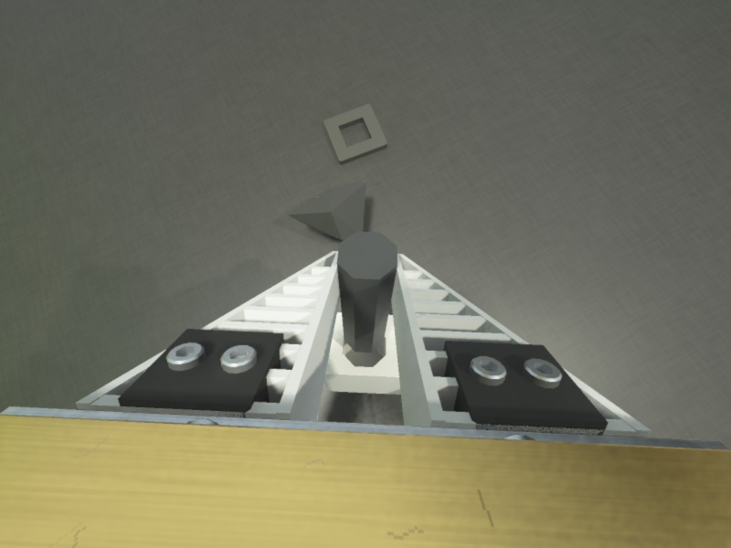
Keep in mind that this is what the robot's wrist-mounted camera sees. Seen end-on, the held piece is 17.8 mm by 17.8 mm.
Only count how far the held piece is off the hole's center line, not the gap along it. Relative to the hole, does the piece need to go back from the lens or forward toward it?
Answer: Forward toward the lens, 2.6 mm.
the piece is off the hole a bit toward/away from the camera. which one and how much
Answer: away, 2.6 mm
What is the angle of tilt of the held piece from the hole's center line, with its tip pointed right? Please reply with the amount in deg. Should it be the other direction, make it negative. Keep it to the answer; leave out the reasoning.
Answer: 0
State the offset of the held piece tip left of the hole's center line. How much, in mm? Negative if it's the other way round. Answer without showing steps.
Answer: +0.4
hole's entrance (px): x=364, y=345
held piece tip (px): x=364, y=333
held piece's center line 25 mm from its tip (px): x=365, y=307
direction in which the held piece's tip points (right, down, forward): [-0.02, 0.56, 0.83]
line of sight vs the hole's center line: 21°
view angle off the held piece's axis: 23°
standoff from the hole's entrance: 8.2 mm
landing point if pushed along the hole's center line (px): x=363, y=340
